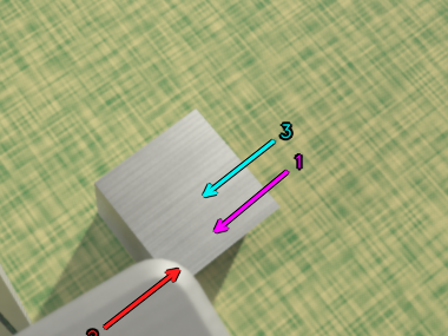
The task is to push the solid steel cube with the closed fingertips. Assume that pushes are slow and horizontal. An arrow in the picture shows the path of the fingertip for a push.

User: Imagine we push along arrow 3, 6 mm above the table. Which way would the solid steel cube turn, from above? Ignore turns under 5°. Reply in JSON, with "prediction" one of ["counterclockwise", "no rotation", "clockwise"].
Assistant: {"prediction": "no rotation"}
